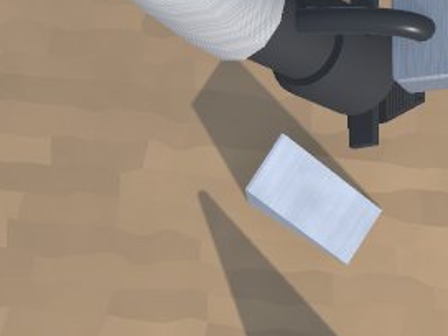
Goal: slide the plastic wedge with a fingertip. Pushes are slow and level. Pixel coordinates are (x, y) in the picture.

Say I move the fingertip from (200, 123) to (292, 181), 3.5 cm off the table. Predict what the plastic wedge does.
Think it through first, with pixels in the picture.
In the picture, it goes mostly right.
The center of mass is at (300, 193). Projected to the push's height, it's at (300, 187).
The push's line passes through the center of mass.
Pushing right, through the center of mass, slides it with almost no turn.
Answer: It slides along with almost no turn.
